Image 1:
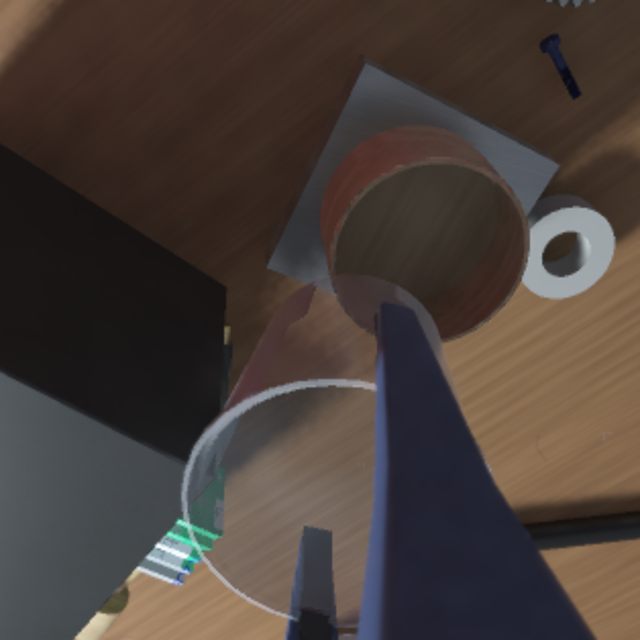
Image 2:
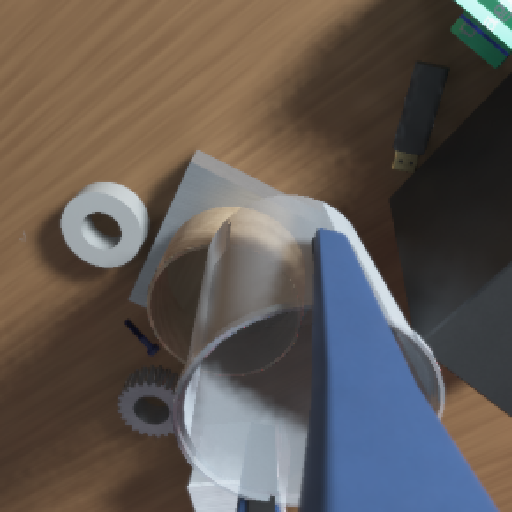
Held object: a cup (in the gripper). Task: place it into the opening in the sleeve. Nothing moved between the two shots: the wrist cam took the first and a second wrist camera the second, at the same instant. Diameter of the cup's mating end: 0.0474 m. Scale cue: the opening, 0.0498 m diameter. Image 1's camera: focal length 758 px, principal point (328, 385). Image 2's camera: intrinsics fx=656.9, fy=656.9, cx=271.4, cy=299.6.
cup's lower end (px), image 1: (352, 358)
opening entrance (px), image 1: (430, 259)
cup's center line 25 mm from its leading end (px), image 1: (347, 407)
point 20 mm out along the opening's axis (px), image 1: (446, 293)
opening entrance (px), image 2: (223, 314)
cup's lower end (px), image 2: (284, 266)
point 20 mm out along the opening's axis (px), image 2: (213, 348)
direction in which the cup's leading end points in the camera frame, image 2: [-0.07, -0.56, 0.83]
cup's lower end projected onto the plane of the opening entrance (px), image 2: (286, 253)
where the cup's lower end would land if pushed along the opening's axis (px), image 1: (348, 341)
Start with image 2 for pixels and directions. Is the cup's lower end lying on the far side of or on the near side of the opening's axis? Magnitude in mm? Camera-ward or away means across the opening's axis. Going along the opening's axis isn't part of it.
27 mm to the near side
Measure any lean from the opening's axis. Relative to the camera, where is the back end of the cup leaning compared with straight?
Away from the camera
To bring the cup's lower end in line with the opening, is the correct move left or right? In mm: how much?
16 mm left
